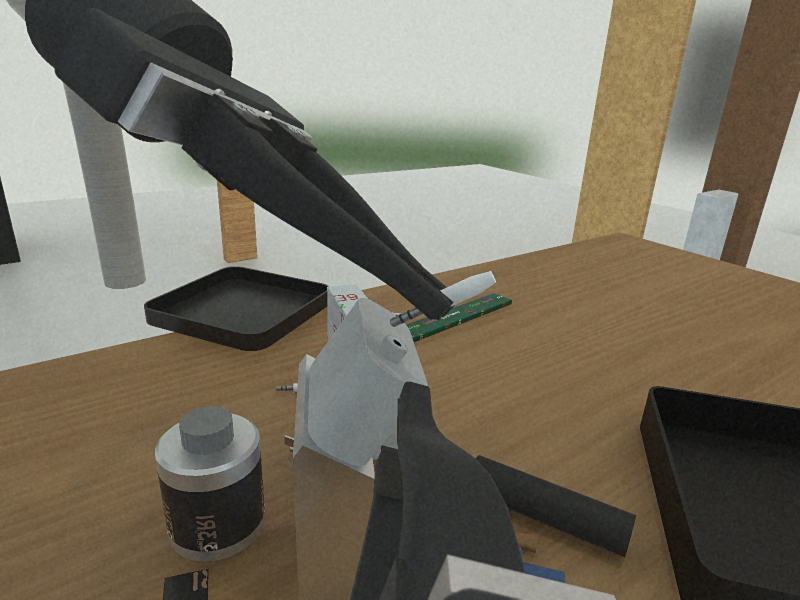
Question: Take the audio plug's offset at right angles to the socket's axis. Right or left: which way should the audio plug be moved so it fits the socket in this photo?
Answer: right
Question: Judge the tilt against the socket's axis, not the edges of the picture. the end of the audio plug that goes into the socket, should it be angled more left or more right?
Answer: right
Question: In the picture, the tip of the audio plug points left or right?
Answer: left
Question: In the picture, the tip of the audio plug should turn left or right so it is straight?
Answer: right
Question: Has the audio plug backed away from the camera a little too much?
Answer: No
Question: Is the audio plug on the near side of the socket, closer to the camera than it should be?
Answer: Yes
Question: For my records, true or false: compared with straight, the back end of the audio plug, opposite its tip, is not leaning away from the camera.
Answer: True
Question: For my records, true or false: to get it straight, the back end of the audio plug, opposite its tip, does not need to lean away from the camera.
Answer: False
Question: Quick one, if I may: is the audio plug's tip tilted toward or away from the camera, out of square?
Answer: Away
